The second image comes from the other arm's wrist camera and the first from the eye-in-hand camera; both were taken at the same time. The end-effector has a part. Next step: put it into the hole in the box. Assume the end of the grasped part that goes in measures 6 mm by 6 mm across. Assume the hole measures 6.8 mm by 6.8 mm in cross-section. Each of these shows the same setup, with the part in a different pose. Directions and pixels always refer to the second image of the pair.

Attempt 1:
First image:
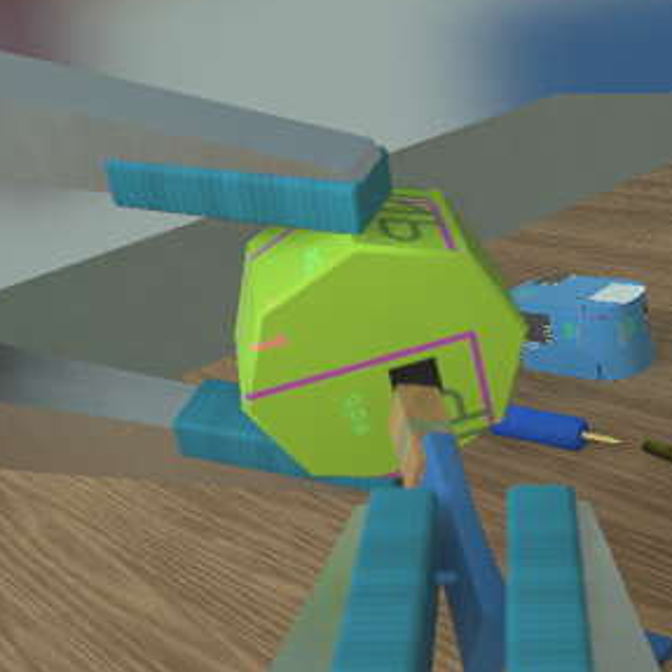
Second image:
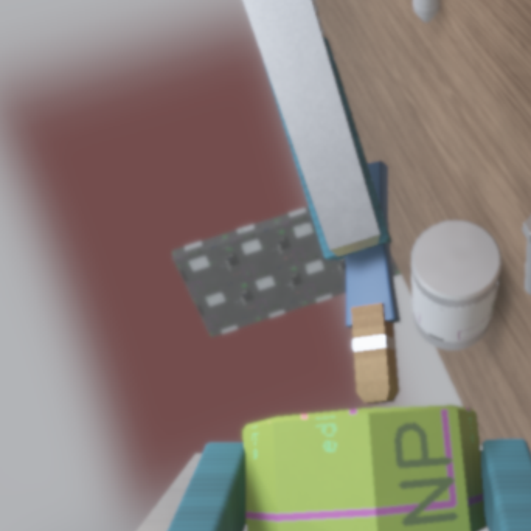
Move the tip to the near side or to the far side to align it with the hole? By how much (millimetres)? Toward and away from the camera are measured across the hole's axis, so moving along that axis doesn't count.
Far side, 1.3 mm

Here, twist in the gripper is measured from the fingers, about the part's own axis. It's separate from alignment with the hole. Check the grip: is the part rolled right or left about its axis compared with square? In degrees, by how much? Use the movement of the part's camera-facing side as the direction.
Left, 16.9 deg

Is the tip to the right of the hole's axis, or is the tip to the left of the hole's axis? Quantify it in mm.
Right, 0.6 mm
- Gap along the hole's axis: 2.3 mm

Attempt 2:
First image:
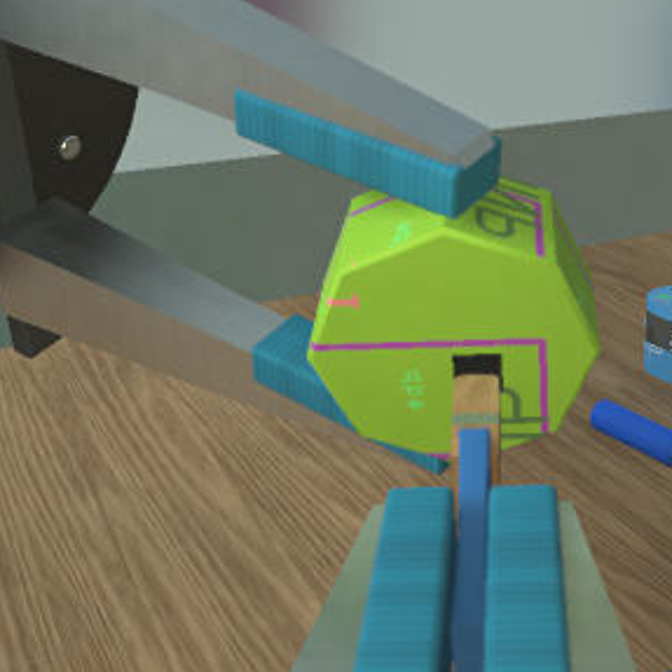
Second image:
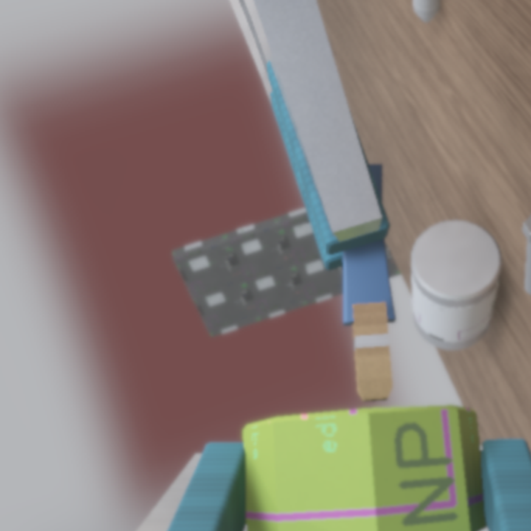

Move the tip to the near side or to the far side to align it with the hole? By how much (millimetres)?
0.0 mm

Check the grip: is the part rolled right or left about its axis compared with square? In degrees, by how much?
0.0 deg

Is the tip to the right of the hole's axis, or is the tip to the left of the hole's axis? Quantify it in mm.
0.0 mm
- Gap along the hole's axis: 2.9 mm

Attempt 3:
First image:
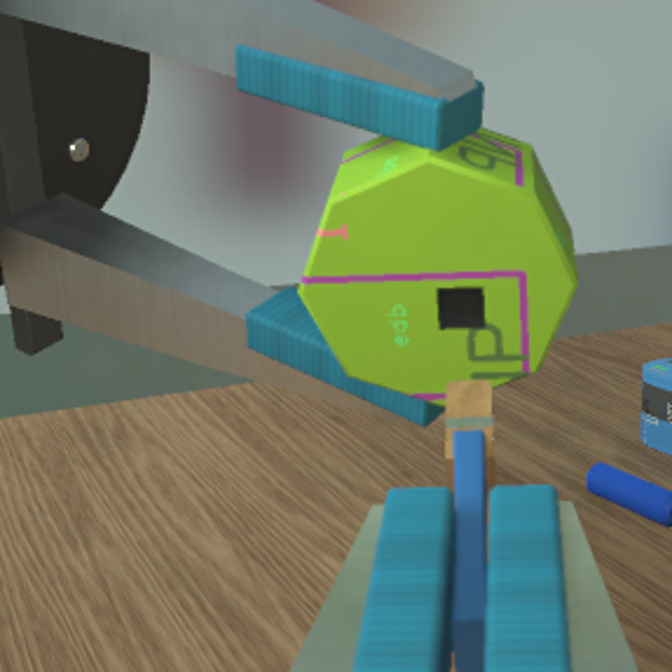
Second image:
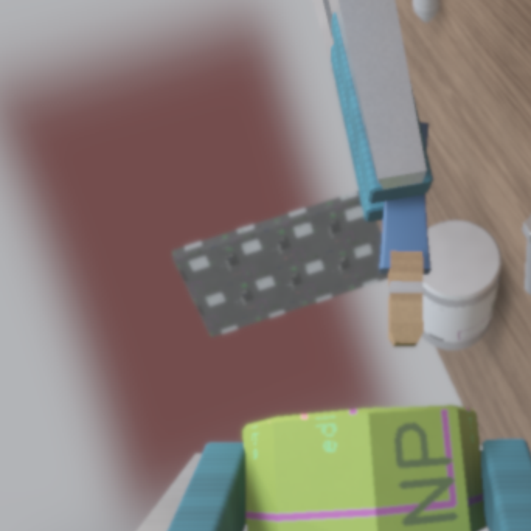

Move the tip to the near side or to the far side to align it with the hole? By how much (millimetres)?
Near side, 1.9 mm

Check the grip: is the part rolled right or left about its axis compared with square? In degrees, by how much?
Left, 0.1 deg

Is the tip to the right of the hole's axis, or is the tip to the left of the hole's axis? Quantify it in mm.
Right, 6.2 mm
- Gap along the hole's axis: 12.5 mm
